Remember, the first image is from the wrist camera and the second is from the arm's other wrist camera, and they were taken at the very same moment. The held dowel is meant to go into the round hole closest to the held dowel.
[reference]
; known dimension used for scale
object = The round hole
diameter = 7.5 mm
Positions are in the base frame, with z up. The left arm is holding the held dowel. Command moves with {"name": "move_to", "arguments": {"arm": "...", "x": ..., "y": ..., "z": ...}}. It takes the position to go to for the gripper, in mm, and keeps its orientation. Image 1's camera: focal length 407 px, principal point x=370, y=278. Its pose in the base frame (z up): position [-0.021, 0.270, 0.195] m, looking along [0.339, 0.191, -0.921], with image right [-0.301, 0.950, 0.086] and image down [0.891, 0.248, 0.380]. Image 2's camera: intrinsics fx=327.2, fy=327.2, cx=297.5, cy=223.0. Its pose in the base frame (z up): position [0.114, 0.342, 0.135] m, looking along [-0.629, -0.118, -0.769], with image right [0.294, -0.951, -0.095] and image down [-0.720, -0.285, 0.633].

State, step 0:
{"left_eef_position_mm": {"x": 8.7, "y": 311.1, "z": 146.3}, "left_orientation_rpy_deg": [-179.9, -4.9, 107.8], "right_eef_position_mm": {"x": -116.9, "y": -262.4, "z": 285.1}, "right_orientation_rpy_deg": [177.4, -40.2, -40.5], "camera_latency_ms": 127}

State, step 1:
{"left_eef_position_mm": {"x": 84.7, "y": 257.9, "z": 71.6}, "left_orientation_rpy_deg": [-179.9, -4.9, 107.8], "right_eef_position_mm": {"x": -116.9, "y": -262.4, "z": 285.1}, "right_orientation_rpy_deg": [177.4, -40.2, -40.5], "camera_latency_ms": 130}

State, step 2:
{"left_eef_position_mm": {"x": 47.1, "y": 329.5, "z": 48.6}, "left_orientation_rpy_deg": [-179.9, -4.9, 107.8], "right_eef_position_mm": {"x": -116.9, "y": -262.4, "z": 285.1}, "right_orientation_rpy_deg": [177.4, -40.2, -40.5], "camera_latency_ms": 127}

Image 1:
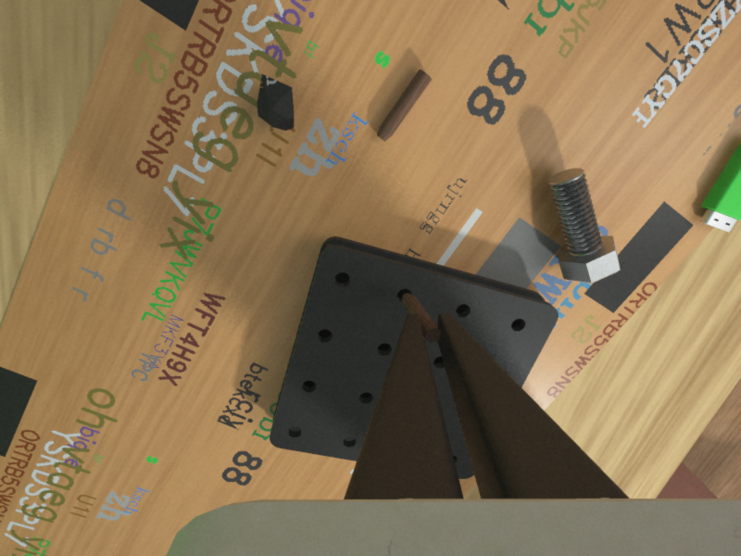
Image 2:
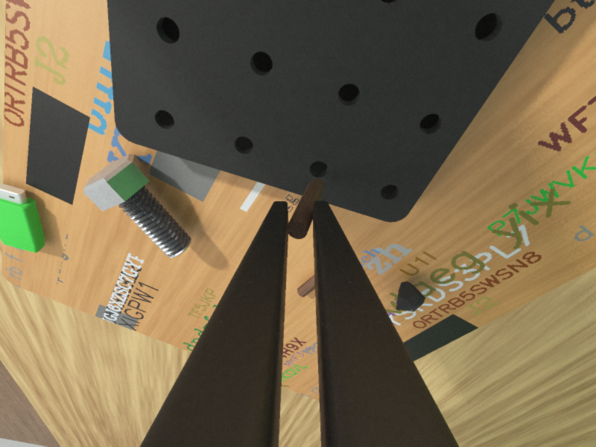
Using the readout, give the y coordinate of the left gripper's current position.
329.5 mm

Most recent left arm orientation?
[-179.9, -4.9, 107.8]

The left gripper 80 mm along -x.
{"name": "move_to", "arguments": {"arm": "left", "x": -32.9, "y": 329.5, "z": 48.6}}
